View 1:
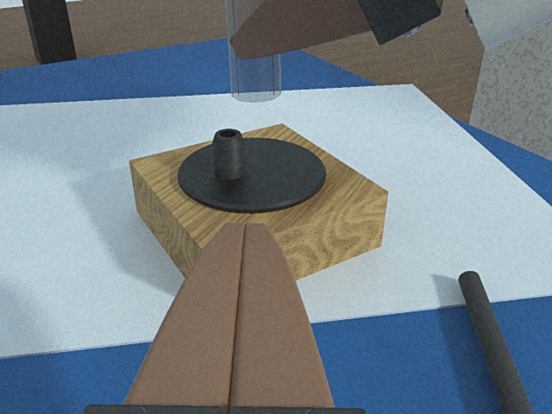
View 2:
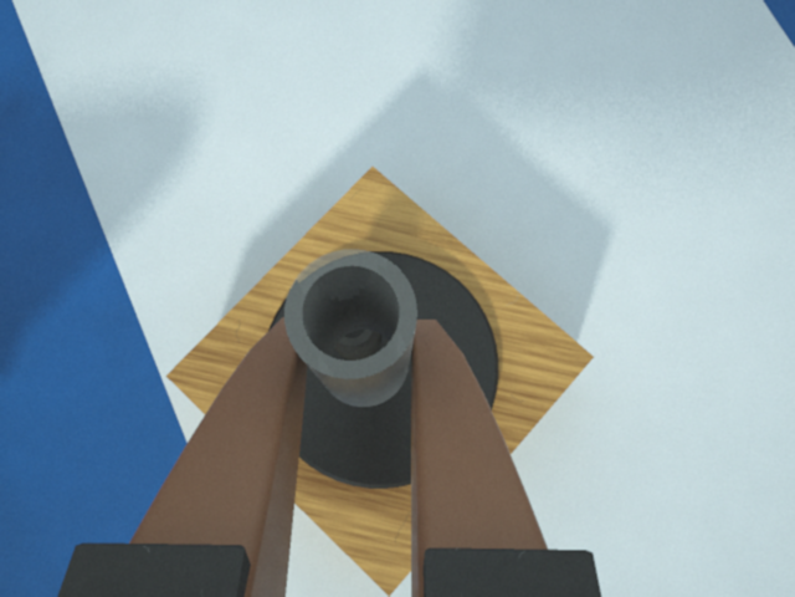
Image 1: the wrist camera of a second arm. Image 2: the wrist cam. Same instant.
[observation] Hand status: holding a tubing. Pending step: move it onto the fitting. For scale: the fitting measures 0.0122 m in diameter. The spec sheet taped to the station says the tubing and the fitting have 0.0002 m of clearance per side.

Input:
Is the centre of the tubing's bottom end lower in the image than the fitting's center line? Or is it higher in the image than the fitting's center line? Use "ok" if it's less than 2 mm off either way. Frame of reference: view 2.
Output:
lower
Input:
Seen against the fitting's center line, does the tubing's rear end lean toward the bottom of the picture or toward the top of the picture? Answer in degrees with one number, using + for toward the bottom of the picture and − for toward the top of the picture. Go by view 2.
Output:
-1.9
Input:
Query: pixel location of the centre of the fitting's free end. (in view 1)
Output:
(227, 133)
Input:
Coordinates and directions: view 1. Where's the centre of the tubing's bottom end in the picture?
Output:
(256, 94)
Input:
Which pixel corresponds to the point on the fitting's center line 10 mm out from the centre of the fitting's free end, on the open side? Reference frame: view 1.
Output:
(226, 107)
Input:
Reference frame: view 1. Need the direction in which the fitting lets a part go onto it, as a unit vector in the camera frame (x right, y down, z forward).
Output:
[-0.01, 0.85, 0.53]
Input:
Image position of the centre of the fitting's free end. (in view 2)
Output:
(351, 324)
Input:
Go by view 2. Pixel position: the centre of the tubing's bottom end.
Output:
(363, 361)
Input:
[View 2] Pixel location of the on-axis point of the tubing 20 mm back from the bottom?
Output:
(358, 343)
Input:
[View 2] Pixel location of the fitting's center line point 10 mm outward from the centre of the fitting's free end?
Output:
(348, 315)
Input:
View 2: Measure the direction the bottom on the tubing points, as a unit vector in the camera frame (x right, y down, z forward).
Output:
[-0.01, 0.24, 0.97]
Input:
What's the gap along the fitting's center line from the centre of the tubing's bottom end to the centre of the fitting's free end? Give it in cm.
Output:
1.47 cm
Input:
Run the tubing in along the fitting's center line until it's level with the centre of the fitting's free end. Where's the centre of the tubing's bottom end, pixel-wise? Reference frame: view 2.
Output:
(367, 369)
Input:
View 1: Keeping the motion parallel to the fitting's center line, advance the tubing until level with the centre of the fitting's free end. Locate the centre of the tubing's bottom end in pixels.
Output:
(256, 133)
